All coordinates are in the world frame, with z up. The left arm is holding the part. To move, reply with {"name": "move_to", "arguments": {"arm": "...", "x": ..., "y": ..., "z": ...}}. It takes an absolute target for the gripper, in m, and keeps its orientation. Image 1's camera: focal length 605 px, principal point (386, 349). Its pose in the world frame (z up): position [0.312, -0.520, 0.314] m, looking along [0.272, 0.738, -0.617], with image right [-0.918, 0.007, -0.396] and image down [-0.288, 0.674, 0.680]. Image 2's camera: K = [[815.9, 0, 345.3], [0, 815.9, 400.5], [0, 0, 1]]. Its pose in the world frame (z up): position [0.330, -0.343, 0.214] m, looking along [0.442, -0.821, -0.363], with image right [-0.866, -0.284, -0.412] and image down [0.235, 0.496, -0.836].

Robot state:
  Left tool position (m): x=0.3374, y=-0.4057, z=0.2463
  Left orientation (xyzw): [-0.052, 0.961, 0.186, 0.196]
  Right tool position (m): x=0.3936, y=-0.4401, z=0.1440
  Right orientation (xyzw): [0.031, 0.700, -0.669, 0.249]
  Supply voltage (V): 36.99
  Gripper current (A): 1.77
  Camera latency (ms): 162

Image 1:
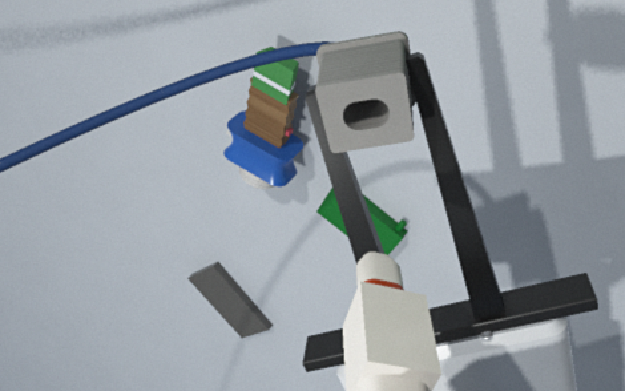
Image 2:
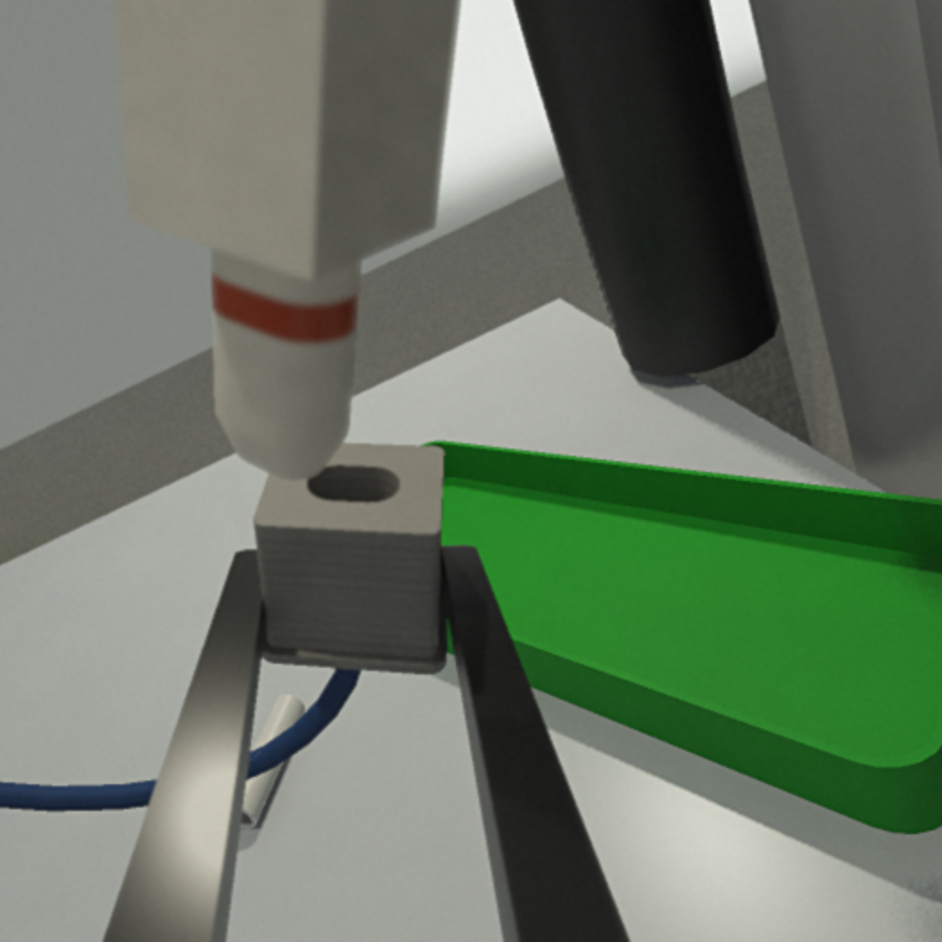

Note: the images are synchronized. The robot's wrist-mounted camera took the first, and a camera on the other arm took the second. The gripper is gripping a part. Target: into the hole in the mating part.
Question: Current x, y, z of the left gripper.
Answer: x=0.3374, y=-0.4057, z=0.2463
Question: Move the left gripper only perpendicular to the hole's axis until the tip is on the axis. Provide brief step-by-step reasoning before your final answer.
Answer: Now at x=0.3374, y=-0.4057, z=0.2463
Move by x=0.0026, y=-0.0322, z=0.0014
x: 0.3374 + 0.0026 = 0.3400
y: -0.4057 - 0.0322 = -0.4379
z: 0.2463 + 0.0014 = 0.2477
Final answer: {"name": "move_to", "arguments": {"arm": "left", "x": 0.3400, "y": -0.4379, "z": 0.2477}}
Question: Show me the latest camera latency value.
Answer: 162 ms
